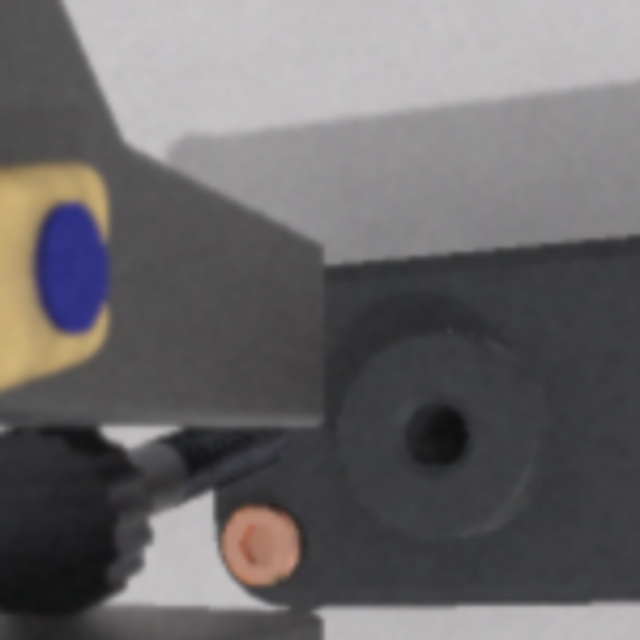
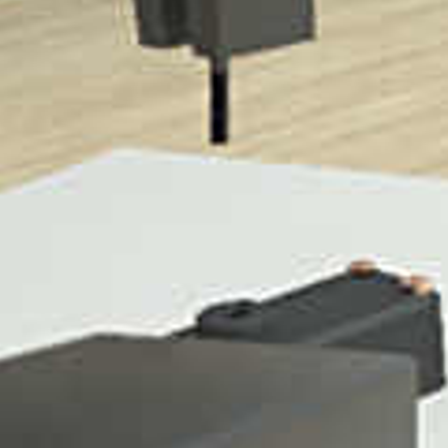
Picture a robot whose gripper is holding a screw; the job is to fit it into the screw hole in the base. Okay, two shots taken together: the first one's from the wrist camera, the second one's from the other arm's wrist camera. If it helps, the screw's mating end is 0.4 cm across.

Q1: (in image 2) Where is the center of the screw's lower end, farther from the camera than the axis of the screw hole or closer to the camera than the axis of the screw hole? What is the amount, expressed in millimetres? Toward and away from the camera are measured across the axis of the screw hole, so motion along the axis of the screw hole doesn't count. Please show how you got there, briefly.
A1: Image 2: tip at (219, 142), screw hole at (235, 312)
Image 1: tip at (258, 434), screw hole at (432, 435)
Let g be the gap along the axis, d the offset away from image 2's camera, and s the offset to the right in image 2
s ≈ 0.0 mm
In image 2 it looks 32.2 mm out along the axis: 0.94 g + 0.33 d = 32.2
In image 1 it looks 0.1 mm across the axis (down is positive): -0.84 d + 0.54 s = 0.1
Solving: g = 34.3 mm, d = -0.1 mm
Answer: 0.1 mm closer
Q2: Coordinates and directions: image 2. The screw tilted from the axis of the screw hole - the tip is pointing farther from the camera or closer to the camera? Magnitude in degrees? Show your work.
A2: If it were straight, the screw would be seen about 76° from end-on
It's seen about 69° from end-on
Its rear end leans 76 - 69 = 7° closer to the camera, so its tip points farther from the camera
Answer: 7° farther
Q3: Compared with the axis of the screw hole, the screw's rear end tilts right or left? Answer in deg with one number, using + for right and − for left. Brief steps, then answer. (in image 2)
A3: Tip at (219, 142)
10 mm back along its center line: (219, 93)
If it were straight, that would be at (214, 91)
The difference has a component of 4.6 px right
At about 5.29 px/mm, that's 4.6 / 5.29 = 0.9 mm
Its rear end leans asin(0.9 / 10) = 5° that way, so its tip points left
Answer: +5
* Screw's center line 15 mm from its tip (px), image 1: (153, 477)
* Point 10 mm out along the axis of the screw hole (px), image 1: (390, 434)
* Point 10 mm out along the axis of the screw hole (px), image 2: (230, 263)
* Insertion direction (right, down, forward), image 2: [0.08, 0.98, 0.20]
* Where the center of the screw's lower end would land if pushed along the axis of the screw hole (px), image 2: (235, 312)
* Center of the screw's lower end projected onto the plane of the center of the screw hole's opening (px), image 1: (431, 436)
